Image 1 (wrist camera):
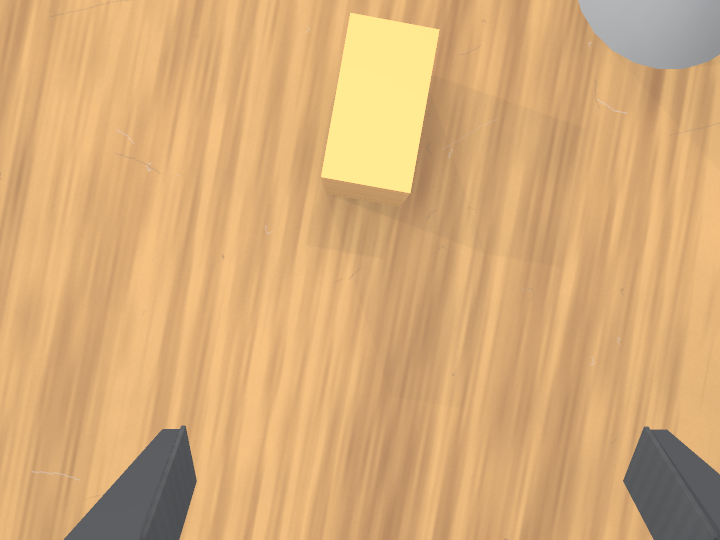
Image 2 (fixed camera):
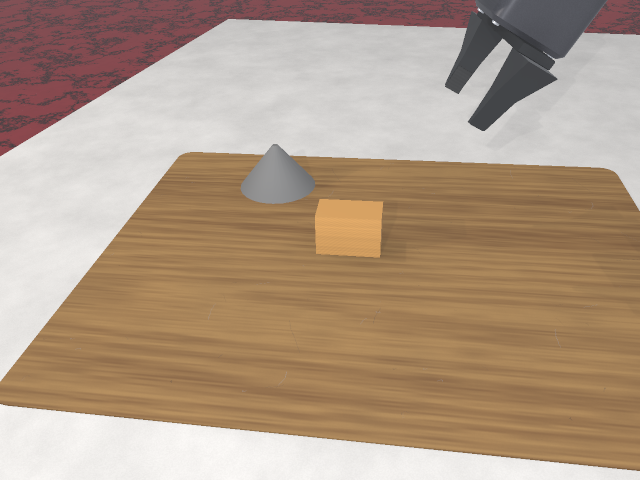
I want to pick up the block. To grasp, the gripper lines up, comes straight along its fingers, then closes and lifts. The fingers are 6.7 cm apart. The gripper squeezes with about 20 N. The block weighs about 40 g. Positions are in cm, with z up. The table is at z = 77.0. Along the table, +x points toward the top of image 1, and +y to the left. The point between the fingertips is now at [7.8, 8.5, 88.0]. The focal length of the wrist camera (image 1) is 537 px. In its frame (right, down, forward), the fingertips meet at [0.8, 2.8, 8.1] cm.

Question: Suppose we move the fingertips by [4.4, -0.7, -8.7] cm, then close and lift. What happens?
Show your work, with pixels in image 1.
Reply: Open fingertips: [295, 218] and [508, 220]
Their height above the table: 2.4 cm
Way in: clear.
Between the pads: nothing. They close 0.2 cm to the side of it.
Answer: The fingers miss it, and close on air.
